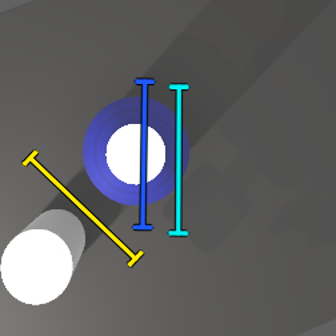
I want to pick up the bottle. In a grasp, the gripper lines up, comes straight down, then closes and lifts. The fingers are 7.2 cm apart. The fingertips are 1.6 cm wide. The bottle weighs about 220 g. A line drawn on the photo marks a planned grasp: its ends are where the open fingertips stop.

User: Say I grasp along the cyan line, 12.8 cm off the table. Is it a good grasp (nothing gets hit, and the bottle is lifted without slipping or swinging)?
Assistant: No.
